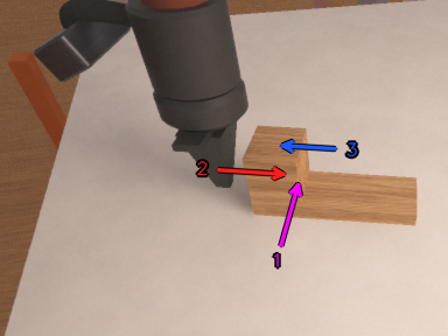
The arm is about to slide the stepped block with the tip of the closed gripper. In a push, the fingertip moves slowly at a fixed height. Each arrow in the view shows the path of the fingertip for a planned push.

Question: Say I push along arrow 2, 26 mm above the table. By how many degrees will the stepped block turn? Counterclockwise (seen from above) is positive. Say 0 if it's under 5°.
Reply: 0
